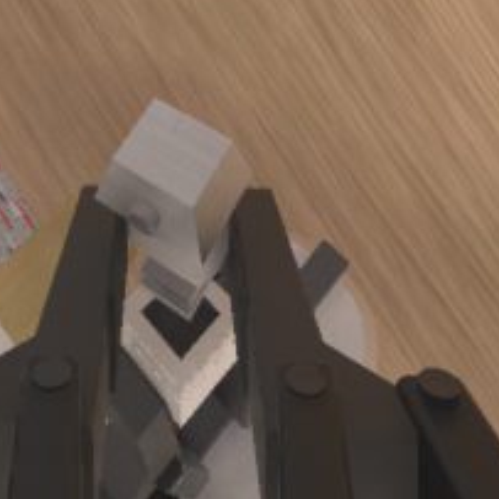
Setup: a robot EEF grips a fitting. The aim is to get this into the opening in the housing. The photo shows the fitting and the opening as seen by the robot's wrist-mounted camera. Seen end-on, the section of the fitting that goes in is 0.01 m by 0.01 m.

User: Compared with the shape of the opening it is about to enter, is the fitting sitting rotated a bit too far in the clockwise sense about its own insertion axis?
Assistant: No

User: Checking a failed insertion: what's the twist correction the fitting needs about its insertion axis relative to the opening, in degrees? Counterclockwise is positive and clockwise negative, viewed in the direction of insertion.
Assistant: -13.8°

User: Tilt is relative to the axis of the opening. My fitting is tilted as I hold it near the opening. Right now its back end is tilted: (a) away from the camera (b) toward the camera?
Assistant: a

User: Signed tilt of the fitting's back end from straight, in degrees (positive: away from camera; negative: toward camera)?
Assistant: +3.1°

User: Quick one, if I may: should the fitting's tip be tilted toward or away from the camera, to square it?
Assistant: Away

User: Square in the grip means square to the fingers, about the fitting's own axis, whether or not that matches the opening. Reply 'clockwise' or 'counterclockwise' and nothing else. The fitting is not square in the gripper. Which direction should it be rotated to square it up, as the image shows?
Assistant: counterclockwise

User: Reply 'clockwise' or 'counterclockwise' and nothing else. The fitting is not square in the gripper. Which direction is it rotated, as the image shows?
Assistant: clockwise

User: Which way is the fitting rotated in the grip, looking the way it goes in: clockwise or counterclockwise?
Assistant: clockwise
